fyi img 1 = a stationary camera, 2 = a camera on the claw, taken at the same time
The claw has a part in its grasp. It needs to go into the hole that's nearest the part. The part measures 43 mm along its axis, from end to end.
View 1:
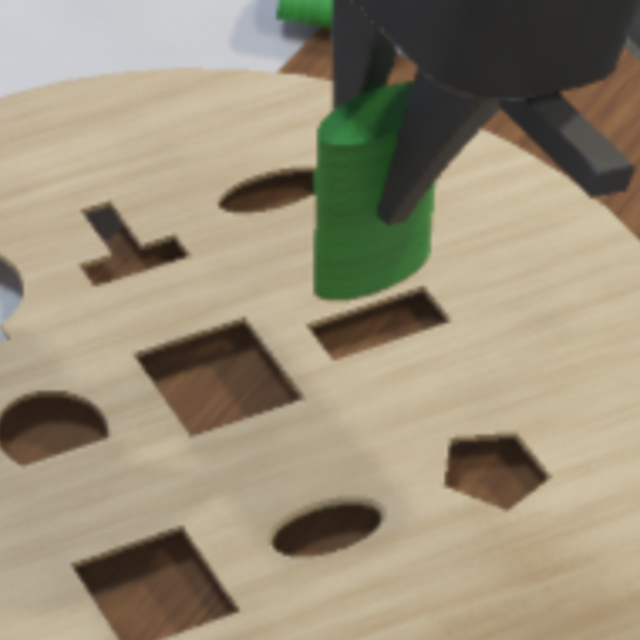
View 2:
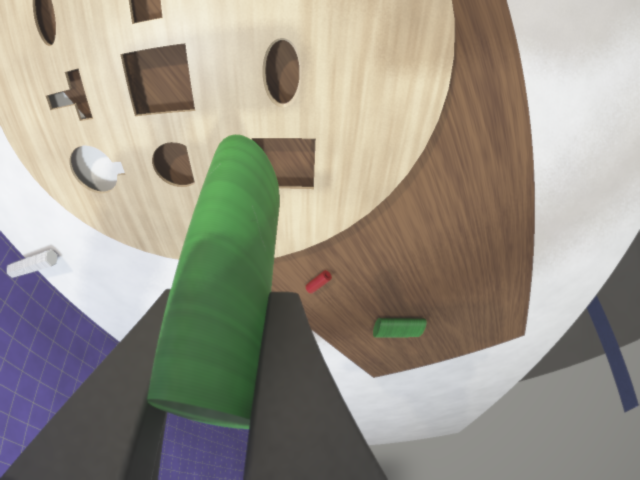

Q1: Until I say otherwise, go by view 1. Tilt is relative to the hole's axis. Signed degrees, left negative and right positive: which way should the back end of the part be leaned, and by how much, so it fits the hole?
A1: +4.3°
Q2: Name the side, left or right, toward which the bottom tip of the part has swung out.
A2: right
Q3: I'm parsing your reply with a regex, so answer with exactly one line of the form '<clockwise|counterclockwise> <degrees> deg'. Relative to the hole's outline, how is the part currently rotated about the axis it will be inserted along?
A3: counterclockwise 2.5 deg
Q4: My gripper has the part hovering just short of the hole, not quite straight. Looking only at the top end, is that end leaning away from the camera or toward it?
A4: Toward the camera.
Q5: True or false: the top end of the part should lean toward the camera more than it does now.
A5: False
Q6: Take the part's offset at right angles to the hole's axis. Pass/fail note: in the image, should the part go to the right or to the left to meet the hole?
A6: To the left
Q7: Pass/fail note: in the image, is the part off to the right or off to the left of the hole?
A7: Off to the right
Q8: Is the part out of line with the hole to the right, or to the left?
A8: right
